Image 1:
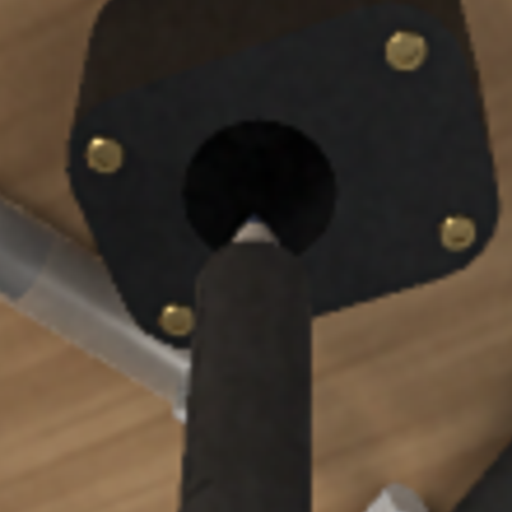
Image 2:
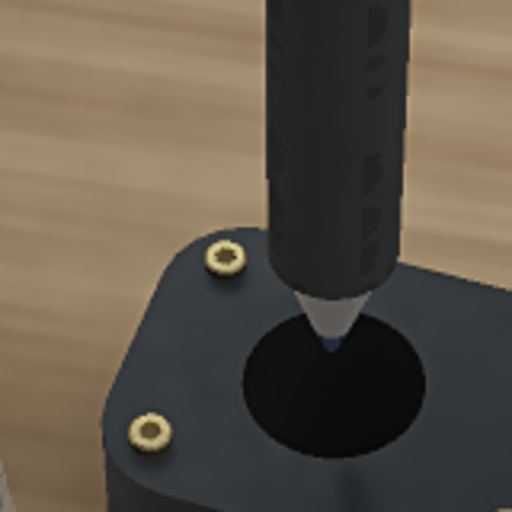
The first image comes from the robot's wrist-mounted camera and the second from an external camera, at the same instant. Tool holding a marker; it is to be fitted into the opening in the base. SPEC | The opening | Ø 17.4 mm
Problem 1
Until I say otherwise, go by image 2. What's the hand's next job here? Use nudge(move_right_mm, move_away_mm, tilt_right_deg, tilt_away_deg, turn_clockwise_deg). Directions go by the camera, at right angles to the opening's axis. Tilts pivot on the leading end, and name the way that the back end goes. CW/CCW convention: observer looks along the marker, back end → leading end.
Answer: nudge(0.3, -0.1, 0, 0, 0)
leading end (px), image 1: (255, 221)
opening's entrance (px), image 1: (259, 195)
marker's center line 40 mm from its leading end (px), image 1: (247, 436)
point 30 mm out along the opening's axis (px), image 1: (254, 343)
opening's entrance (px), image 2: (334, 382)
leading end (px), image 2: (331, 346)
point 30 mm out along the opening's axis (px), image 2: (338, 178)
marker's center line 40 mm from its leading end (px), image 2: (337, 57)
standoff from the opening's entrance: 0.0056 m
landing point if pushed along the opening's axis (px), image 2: (330, 381)
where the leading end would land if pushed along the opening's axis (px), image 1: (256, 196)
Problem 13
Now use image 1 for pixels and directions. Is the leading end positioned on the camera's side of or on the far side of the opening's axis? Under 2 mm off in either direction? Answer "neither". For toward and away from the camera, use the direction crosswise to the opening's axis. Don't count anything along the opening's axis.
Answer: neither
